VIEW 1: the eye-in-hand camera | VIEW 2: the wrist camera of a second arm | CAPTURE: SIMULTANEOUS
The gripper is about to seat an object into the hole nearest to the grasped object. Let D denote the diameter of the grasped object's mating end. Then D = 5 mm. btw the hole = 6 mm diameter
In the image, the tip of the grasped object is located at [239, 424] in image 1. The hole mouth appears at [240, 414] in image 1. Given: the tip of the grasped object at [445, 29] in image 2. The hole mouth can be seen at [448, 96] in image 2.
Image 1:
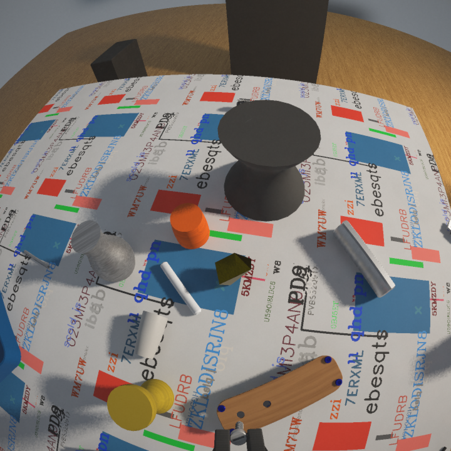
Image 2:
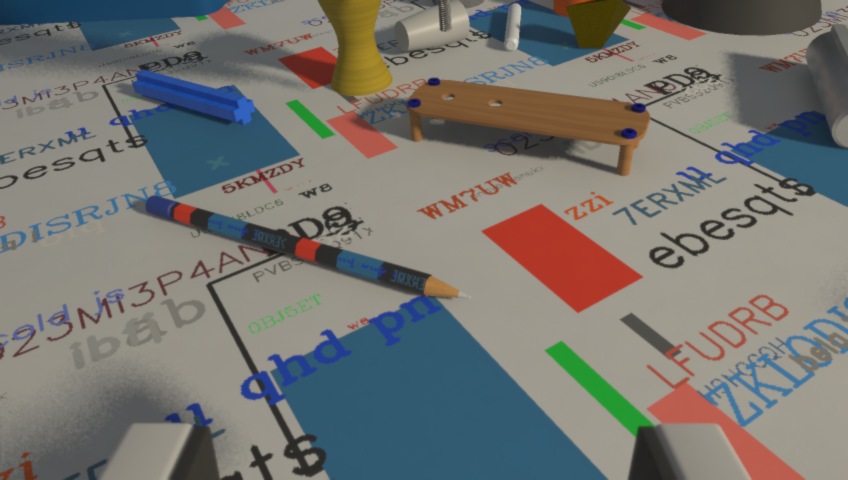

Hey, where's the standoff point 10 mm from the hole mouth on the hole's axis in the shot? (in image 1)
[240, 418]
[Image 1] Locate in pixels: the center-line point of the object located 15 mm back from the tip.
[238, 431]
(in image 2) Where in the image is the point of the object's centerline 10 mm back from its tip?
[444, 4]
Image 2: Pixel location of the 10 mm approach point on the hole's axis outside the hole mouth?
[447, 74]
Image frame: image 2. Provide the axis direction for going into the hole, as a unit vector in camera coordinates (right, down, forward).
[0.07, 0.78, 0.63]
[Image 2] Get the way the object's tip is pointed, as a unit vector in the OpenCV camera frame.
[0.07, 0.77, 0.63]
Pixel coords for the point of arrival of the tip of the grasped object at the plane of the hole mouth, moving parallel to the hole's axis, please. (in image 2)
[448, 95]
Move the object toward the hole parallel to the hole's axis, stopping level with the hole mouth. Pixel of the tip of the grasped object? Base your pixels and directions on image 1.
[240, 414]
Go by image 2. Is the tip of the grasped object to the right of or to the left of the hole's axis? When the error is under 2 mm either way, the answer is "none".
none
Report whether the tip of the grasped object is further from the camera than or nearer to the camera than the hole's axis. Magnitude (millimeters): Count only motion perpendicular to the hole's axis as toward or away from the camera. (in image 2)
0.7 mm further
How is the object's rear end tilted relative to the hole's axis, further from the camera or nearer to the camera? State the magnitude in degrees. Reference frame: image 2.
0 deg
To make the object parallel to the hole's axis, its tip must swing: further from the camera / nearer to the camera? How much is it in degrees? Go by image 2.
0 deg
